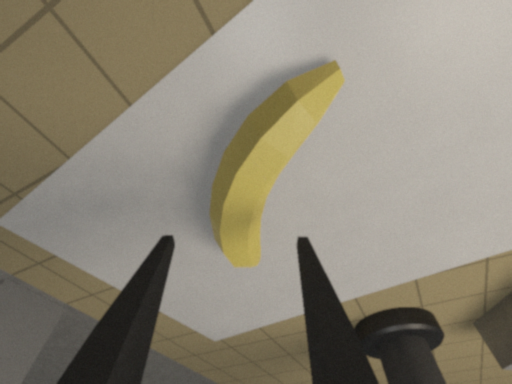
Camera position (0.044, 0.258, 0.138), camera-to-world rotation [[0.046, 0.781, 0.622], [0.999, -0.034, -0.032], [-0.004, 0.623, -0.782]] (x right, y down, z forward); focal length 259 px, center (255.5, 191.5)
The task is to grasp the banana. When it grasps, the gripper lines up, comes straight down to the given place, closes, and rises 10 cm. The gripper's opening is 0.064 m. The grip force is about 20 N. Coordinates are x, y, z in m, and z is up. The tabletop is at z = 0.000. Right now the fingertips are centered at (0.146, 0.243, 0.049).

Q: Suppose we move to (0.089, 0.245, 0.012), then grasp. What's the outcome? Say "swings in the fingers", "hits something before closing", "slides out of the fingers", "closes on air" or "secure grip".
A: hits something before closing

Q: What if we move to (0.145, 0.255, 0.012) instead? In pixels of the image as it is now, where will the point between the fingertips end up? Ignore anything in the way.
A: (259, 193)
